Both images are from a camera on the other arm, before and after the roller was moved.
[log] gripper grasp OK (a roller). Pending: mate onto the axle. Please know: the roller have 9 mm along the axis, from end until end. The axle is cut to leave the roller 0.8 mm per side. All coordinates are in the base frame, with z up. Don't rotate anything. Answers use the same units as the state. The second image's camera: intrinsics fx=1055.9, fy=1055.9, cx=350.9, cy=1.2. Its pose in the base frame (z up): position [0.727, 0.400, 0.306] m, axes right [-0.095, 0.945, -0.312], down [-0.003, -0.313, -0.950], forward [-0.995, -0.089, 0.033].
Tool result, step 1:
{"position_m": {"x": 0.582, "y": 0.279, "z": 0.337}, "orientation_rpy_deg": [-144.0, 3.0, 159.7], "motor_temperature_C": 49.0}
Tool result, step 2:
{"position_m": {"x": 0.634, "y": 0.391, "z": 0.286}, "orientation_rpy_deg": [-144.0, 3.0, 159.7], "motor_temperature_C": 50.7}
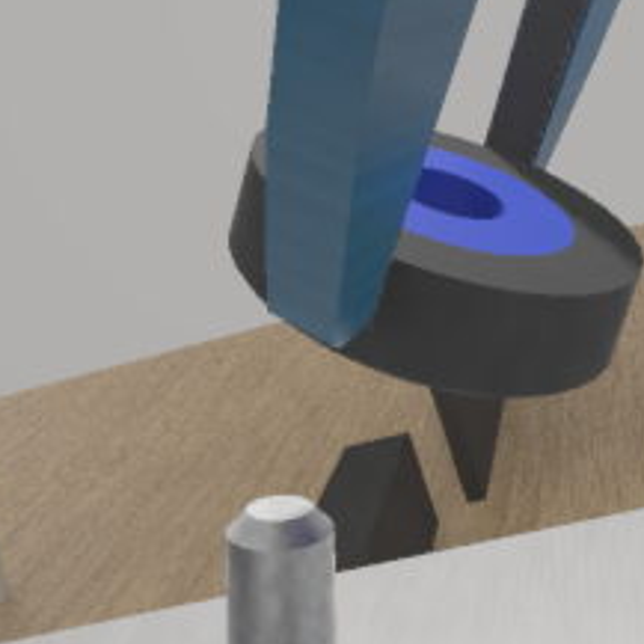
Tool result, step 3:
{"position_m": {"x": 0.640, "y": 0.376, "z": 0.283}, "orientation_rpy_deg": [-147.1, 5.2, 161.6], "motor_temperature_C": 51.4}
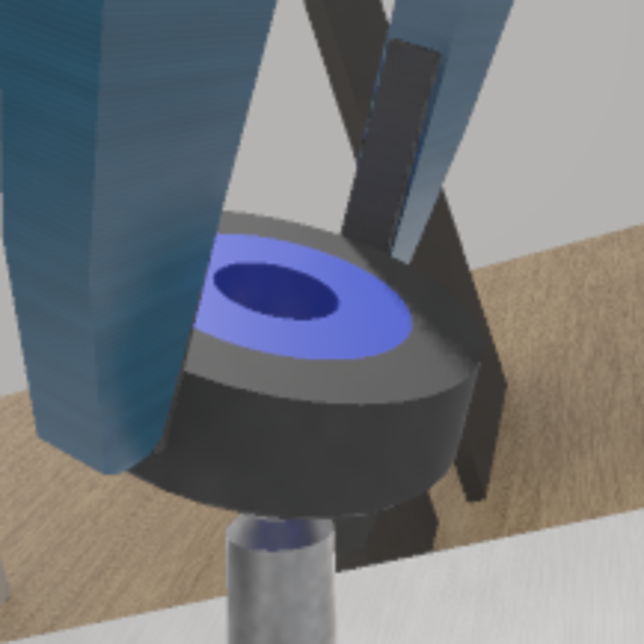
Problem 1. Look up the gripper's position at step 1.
{"x": 0.582, "y": 0.279, "z": 0.337}

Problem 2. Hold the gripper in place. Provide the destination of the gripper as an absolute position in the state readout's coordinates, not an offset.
{"x": 0.640, "y": 0.376, "z": 0.283}

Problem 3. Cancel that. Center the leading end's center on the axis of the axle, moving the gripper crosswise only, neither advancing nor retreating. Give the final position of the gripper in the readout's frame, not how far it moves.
{"x": 0.638, "y": 0.378, "z": 0.282}
